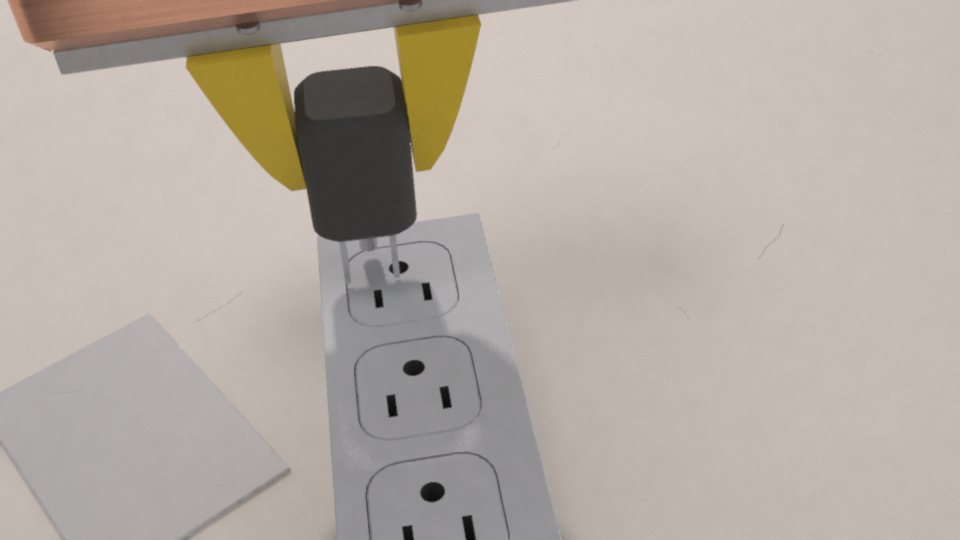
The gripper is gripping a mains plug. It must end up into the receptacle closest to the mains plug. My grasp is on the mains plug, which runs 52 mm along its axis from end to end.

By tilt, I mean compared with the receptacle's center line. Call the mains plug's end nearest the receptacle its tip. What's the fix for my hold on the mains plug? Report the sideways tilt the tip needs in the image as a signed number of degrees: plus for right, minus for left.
2°
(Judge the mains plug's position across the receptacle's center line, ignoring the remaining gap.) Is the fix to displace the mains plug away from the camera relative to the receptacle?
No
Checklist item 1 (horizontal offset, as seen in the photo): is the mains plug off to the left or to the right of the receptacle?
Left
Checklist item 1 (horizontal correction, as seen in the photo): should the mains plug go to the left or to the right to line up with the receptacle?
Right
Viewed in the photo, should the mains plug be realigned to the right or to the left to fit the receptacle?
Right
